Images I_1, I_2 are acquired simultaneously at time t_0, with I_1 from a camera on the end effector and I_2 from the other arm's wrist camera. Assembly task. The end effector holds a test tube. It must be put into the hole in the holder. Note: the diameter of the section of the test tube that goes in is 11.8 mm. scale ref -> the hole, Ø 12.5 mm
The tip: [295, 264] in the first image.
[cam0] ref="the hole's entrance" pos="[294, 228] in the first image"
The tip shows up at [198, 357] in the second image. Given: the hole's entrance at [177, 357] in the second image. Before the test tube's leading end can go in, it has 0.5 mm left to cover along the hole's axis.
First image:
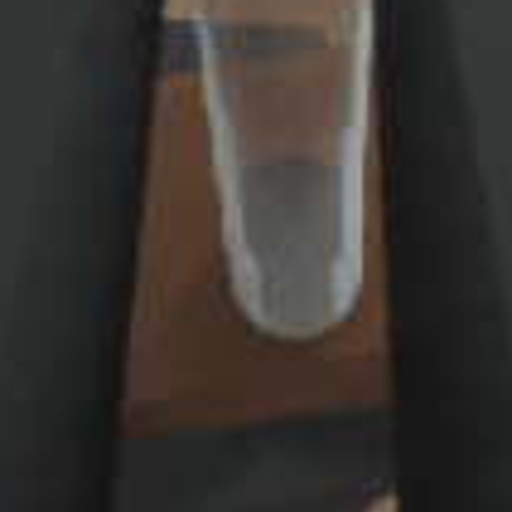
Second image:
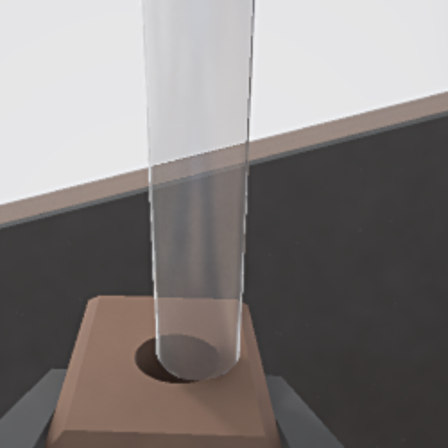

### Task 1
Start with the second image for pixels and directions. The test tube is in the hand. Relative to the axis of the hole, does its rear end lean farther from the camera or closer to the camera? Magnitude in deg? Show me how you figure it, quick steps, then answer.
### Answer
If it were straight, the test tube would be seen about 56° from end-on
It's seen about 53° from end-on
Its rear end leans 56 - 53 = 3° closer to the camera, so its tip points farther from the camera
=> Closer, 3 degrees

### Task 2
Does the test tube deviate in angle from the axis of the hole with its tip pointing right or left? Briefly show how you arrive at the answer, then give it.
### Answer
Tip at [198, 357]
30 mm back along its center line: [198, 150]
If it were straight, that would be at [211, 148]
The difference has a component of 13.1 px left
At about 8.47 px/mm, that's 13.1 / 8.47 = 1.5 mm
Its rear end leans asin(1.5 / 30) = 3° that way, so its tip points right
=> Right

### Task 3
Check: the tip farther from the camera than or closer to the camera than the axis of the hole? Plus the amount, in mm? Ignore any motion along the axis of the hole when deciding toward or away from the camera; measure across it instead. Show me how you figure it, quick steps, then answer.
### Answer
The second image: tip at [198, 357], hole at [177, 357]
The first image: tip at [295, 264], hole at [294, 228]
Let g be the gap along the axis, d the offset away from the second image's camera, and s the offset to the right in the second image
s ≈ 3.0 mm
In the second image it looks 0.1 mm out along the axis: 0.82 g + 0.57 d - 0.01 s = 0.1
In the first image it looks 0.3 mm across the axis (right is positive): 0.97 d + 0.23 s = 0.3
Solving: g = 0.4 mm, d = -0.4 mm
=> Closer, 0.4 mm
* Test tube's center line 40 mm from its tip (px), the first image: [284, 51]
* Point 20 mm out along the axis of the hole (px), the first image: [300, 144]
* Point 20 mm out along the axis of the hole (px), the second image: [182, 228]
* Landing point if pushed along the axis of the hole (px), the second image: [197, 359]
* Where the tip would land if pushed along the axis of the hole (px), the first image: [295, 266]
